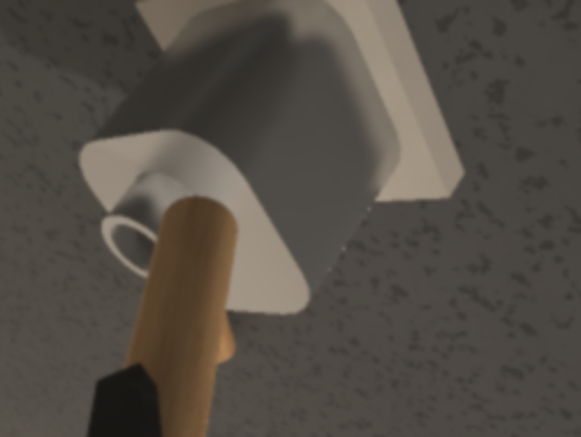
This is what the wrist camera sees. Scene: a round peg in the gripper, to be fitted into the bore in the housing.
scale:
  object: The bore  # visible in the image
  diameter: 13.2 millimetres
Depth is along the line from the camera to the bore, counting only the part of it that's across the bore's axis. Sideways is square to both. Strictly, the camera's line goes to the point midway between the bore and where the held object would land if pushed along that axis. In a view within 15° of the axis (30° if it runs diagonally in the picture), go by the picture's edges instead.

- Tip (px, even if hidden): (200, 225)
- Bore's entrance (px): (139, 250)
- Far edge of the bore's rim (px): (130, 262)
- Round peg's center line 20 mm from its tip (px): (182, 310)
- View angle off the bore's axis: 63°
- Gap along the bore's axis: 4.1 mm
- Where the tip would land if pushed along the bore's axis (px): (213, 207)
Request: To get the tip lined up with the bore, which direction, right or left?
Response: Left
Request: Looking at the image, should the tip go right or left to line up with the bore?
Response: Left
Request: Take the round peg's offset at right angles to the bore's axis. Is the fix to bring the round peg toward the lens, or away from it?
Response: Away from the lens, 28.0 mm.
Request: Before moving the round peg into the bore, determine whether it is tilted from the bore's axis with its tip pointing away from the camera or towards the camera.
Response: Away
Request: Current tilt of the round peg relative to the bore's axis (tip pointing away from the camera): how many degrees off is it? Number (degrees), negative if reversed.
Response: 25
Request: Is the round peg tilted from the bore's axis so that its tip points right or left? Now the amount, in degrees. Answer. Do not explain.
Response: 15° left
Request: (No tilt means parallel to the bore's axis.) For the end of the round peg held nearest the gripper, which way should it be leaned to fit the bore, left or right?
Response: left
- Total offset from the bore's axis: 28.6 mm
